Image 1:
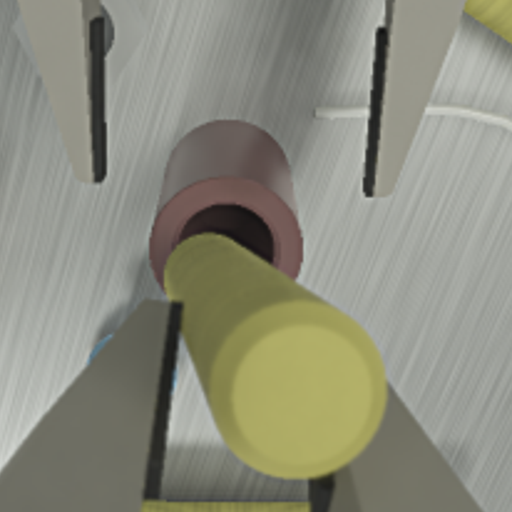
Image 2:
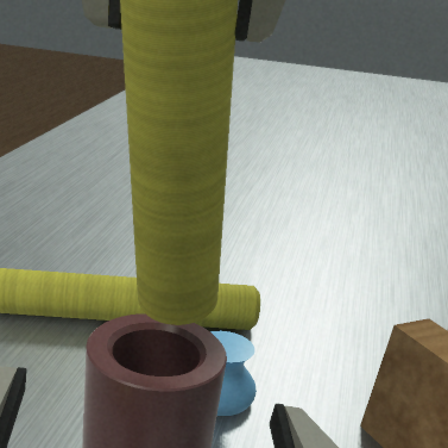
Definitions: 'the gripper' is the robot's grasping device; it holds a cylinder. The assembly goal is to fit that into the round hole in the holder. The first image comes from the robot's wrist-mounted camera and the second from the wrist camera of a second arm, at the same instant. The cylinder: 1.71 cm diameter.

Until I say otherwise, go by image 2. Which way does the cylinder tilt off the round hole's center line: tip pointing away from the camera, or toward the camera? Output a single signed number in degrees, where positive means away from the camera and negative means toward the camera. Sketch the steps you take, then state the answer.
If it were straight, the cylinder would be seen about 62° from end-on
It's seen about 46° from end-on
Its back end leans 62 - 46 = 16° toward the camera, so its tip points away from the camera
Final answer: 16
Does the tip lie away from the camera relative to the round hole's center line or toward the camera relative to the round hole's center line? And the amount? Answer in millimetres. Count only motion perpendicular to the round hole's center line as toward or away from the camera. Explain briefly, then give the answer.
Image 2: tip at (177, 302), round hole at (156, 347)
Image 1: tip at (207, 277), round hole at (225, 251)
Let g be the gap along the axis, d the offset away from image 2's camera, and s the offset to the right in image 2
s ≈ 3.4 mm
In image 2 it looks 10.1 mm out along the axis: 0.85 g + 0.53 d - 0.01 s = 10.1
In image 1 it looks 4.9 mm out along the axis: 0.35 g + 0.93 d - 0.06 s = 4.9
Solving: g = 11.1 mm, d = 1.3 mm
Final answer: Away, 1.3 mm
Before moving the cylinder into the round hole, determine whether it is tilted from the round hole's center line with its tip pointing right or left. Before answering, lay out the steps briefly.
Tip at (177, 302)
50 mm back along its center line: (178, 76)
If it were straight, that would be at (208, 50)
The difference has a component of 26.9 px left
At about 6.01 px/mm, that's 26.9 / 6.01 = 4.5 mm
Its back end leans asin(4.5 / 50) = 5° that way, so its tip points right
Final answer: Right
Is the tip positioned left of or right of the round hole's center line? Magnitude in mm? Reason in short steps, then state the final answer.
Tip at (177, 302), round hole at (156, 347)
Gap along the axis ≈ 11.2 mm
Pushed straight in, it lands at (172, 346)
Its miss has a component of 15.2 px right
Scale that way ≈ 4.45 px/mm
Offset = 15.2 / 4.45 = 3.4 mm
Final answer: Right, 3.4 mm
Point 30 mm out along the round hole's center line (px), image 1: (224, 312)
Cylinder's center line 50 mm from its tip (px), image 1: (237, 314)
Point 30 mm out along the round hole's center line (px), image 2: (170, 220)
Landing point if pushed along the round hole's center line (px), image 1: (208, 256)
